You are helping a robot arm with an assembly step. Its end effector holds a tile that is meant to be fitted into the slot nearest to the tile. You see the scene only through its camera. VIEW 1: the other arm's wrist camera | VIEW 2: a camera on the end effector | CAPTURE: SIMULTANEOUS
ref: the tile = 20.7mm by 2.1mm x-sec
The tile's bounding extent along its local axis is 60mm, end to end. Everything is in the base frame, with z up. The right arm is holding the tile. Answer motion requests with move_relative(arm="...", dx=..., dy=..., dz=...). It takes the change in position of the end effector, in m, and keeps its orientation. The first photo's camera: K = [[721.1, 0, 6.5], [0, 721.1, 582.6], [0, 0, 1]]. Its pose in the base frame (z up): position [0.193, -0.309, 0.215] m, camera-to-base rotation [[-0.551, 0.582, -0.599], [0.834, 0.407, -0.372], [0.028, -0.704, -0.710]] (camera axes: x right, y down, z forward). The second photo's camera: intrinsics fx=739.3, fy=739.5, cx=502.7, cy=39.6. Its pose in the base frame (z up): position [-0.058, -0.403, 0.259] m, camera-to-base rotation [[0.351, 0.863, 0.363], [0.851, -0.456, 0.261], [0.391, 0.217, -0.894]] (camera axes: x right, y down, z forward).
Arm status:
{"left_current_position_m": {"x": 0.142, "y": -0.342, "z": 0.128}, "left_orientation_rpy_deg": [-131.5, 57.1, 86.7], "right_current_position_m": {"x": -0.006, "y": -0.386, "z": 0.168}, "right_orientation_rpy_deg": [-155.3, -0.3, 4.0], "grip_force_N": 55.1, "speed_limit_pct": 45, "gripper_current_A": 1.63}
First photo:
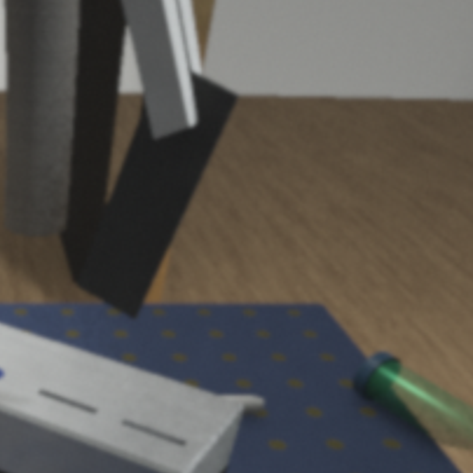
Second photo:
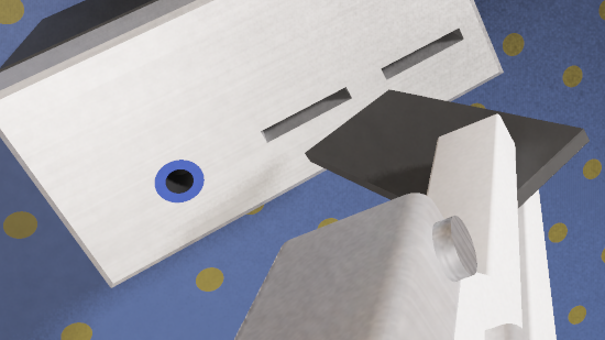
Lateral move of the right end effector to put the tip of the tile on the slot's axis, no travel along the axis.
move_relative(arm="right", dx=0.006, dy=-0.007, dz=0.000)
